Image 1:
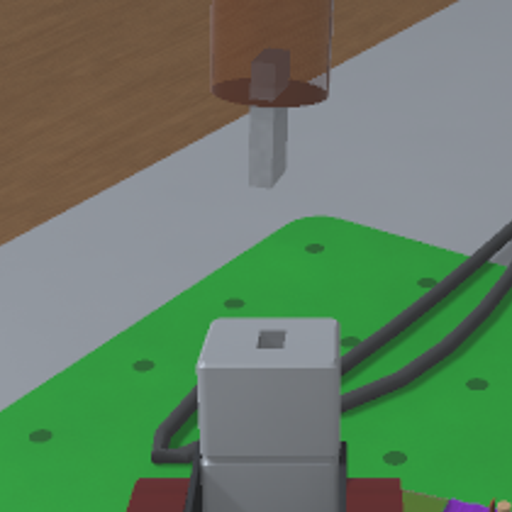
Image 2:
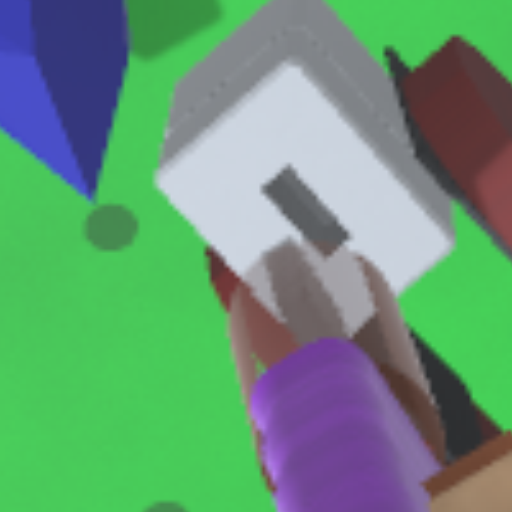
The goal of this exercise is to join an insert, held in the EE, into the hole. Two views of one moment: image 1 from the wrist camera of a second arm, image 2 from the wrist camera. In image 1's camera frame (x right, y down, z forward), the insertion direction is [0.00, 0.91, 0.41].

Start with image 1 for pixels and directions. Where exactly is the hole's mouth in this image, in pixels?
(271, 339)
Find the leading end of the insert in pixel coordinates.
(267, 178)
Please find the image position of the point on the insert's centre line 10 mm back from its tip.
(270, 61)
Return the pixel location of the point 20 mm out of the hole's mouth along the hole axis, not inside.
(266, 113)
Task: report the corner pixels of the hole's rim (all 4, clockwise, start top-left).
(260, 330), (286, 330), (283, 348), (256, 348)
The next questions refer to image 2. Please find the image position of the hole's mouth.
(306, 212)
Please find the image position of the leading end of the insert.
(301, 281)
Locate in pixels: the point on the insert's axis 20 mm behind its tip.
(340, 410)
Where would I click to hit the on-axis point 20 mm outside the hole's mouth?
(301, 310)
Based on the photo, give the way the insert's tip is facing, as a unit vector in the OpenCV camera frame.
[-0.18, -0.53, 0.83]
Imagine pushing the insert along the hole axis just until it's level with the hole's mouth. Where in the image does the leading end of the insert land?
(305, 212)
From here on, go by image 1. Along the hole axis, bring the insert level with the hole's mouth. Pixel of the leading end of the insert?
(270, 339)
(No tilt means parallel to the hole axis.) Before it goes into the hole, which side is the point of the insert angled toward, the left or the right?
It's angled toward the left.
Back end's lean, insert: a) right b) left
a
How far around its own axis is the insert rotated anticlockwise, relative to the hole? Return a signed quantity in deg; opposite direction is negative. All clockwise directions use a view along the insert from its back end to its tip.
-10
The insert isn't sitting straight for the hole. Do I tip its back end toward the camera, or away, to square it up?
Away
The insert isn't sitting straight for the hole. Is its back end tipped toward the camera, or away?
Toward
